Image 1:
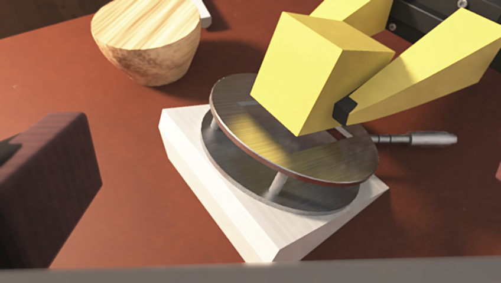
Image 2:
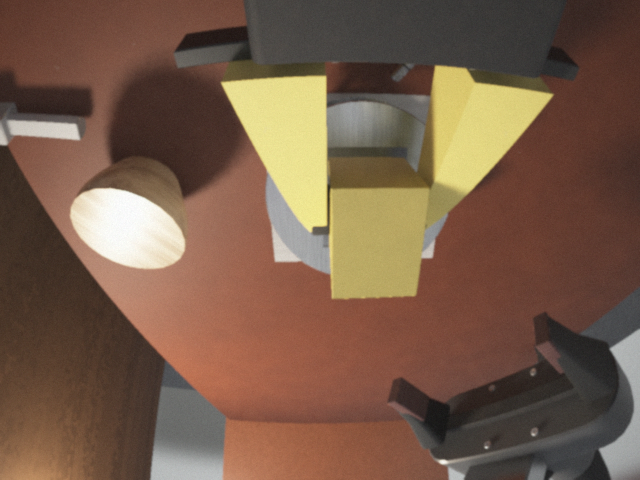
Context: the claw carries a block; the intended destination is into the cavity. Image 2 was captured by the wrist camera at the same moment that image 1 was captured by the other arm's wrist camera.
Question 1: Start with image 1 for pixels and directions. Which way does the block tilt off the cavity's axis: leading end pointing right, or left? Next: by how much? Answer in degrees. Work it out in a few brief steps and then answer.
Leading end at (302, 109)
30 mm back along its center line: (328, 58)
If it were straight, that would be at (328, 58)
The difference has a component of 0.2 px left
At about 2.1 px/mm, that's 0.2 / 2.1 = 0.1 mm
Its back end leans asin(0.1 / 30) = 0° that way
Answer: 0 deg
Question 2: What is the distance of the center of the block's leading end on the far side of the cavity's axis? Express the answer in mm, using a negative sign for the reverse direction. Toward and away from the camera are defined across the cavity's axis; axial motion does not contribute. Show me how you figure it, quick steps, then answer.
Image 1: leading end at (302, 109), cavity at (297, 119)
Image 2: leading end at (365, 204), cavity at (363, 199)
Let g be the gap along the axis, d the offset away from image 1's camera, and s the offset to the right in image 1
s ≈ 0.1 mm
In image 1 it looks 6.0 mm out along the axis: 0.9 g + 0.44 d = 6.0
In image 2 it looks 2.4 mm out along the axis: 0.38 g - 0.9 d - 0.2 s = 2.4
Solving: g = 6.6 mm, d = 0.1 mm
Answer: 0.1
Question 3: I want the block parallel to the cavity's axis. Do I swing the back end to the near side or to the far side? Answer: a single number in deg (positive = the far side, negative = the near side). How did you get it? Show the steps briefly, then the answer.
If it were straight, the block would be seen about 66° from end-on
It's seen about 66° from end-on
Its back end leans 66 - 66 = 0°
Answer: 0
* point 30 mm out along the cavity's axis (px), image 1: (322, 70)
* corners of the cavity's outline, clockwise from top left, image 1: (237, 102), (302, 95), (352, 136), (290, 153)
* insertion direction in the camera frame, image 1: [-0.34, 0.77, 0.54]
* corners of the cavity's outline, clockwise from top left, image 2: (320, 147), (407, 147), (400, 245), (323, 247)
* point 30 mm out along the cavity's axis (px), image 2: (371, 225)
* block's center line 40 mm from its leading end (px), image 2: (377, 243)
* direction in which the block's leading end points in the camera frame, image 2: [0.00, -0.47, 0.88]
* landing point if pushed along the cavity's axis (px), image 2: (363, 199)
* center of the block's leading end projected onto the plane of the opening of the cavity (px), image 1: (297, 119)
